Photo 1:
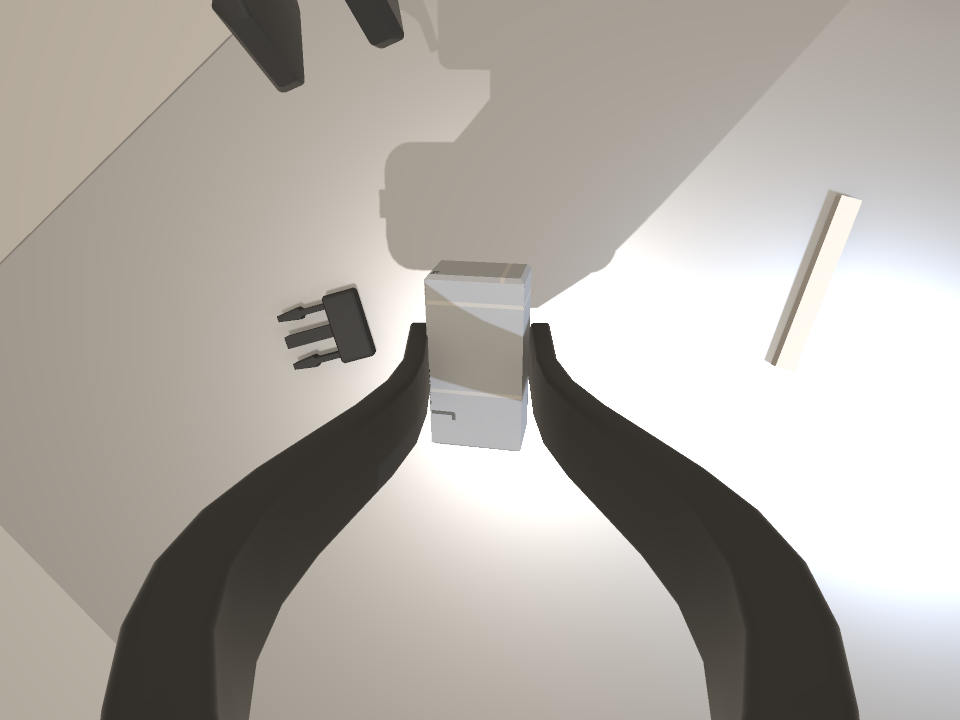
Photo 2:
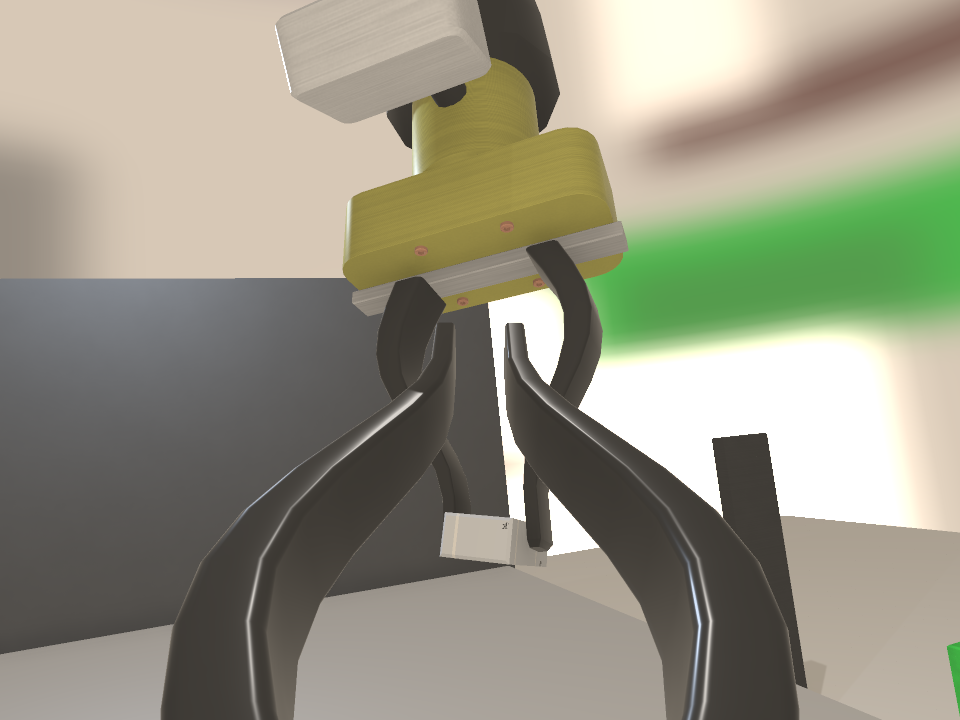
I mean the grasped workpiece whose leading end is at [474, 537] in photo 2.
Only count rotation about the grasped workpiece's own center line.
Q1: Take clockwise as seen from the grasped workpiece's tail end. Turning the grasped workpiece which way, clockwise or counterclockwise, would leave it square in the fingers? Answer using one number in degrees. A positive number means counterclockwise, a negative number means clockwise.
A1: -11
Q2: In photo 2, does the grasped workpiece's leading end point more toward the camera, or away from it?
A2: Toward
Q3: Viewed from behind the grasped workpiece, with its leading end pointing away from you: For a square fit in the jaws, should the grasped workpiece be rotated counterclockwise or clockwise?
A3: Clockwise
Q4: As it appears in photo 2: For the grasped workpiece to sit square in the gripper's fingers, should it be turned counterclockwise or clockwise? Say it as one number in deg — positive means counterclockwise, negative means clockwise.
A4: 11
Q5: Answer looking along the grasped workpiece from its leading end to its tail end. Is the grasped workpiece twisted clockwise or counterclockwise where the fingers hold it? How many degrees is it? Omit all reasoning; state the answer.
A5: Clockwise, 11°
